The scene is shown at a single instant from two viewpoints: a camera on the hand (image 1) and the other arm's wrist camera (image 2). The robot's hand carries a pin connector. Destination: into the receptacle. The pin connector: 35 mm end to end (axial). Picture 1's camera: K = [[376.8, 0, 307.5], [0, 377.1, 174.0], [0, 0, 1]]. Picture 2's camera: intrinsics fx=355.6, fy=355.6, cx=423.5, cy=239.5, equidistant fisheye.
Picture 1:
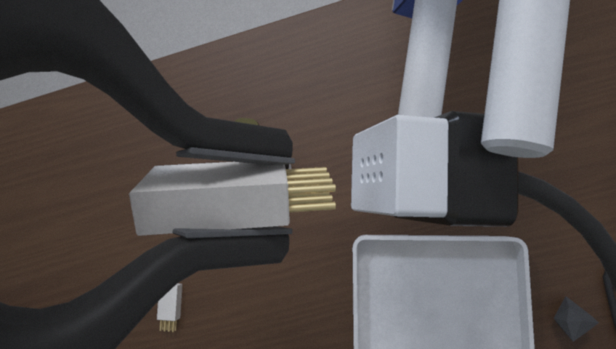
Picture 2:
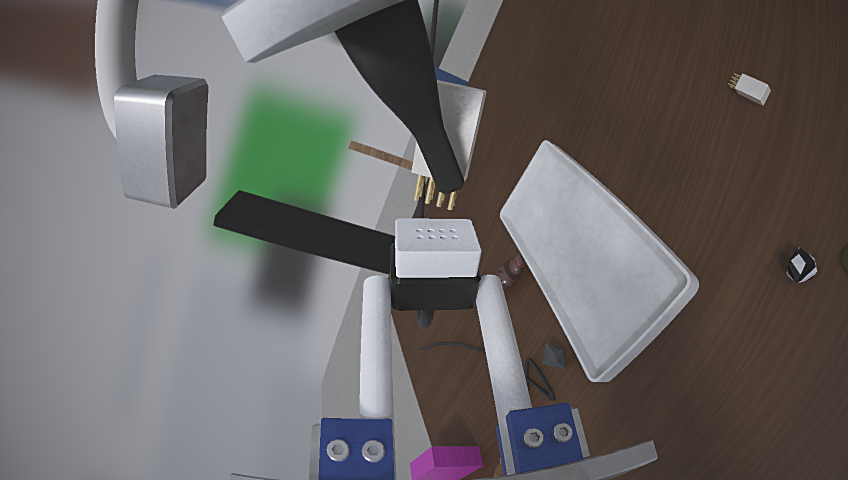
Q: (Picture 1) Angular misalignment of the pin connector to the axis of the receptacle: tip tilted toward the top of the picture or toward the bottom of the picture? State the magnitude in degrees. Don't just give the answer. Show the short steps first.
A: Tip at [330, 186]
30 mm back along its center line: [174, 196]
If it were straight, that would be at [170, 180]
The difference has a component of 16.2 px toward the bottom of the picture
At about 5.4 px/mm, that's 16.2 / 5.4 = 3.0 mm
Its rear end leans asin(3.0 / 30) = 6° that way, so its tip points toward the top of the picture
Final answer: 6° up
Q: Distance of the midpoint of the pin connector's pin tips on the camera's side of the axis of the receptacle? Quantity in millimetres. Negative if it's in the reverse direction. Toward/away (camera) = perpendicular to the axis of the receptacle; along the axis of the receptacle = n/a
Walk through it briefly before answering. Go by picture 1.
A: Picture 1: tip at [330, 186], receptacle at [370, 169]
Picture 2: tip at [434, 202], receptacle at [437, 234]
Let g be the gap along the axis, d the offset away from picture 1's camera, and s the offset downward in picture 1
s ≈ 4.0 mm
In picture 1 it looks 7.7 mm out along the axis: 0.93 g + 0.36 d - 0.01 s = 7.7
In picture 2 it looks -1.8 mm across the axis (right is positive): 0.99 d - 0.11 s = -1.8
Solving: g = 8.9 mm, d = -1.4 mm
Final answer: 1.4
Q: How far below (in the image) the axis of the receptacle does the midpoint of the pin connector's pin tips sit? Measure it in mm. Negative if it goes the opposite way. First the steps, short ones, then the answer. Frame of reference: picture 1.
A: Tip at [330, 186], receptacle at [370, 169]
Gap along the axis ≈ 8.8 mm
Pushed straight in, it lands at [372, 188]
Its miss has a component of 19.4 px toward the bottom of the picture
Scale that way ≈ 4.91 px/mm
Offset = 19.4 / 4.91 = 4.0 mm
Final answer: 4.0
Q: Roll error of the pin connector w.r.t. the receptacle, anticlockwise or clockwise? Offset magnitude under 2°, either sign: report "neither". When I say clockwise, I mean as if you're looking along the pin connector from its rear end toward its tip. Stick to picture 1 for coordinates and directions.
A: clockwise
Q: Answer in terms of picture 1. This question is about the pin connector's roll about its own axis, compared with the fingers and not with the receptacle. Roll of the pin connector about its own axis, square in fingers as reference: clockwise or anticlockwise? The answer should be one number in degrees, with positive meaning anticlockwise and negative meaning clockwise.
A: -22
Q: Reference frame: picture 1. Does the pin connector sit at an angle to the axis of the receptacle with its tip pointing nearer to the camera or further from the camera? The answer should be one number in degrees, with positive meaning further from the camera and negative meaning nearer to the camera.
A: -6
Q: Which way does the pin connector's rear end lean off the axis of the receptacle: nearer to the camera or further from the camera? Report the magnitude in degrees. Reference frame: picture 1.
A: 6° further
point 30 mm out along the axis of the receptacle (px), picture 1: [221, 161]
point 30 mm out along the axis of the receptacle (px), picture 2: [446, 140]
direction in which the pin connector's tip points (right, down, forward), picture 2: [-0.17, 0.85, 0.49]
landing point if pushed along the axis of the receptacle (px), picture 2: [432, 226]
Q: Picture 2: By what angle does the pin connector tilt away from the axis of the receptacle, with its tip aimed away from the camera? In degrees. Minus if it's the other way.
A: -6
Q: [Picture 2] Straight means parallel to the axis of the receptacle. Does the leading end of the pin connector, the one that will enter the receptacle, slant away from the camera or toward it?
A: toward
